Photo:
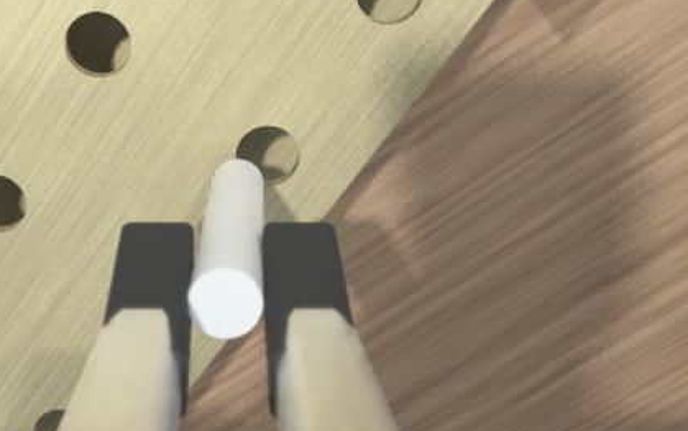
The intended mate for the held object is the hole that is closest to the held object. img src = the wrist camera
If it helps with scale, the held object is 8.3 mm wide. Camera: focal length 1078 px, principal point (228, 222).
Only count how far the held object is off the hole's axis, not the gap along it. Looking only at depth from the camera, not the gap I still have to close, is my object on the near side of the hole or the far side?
It's on the far side.

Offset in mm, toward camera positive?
-3 mm

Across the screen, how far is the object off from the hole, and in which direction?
5 mm to the left

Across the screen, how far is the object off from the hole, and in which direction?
5 mm to the left

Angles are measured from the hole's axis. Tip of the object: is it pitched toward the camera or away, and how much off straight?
Away, 7°

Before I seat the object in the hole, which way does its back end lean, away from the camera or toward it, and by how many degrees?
Toward the camera, by 7 degrees.

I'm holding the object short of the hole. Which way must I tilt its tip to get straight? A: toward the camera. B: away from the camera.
A
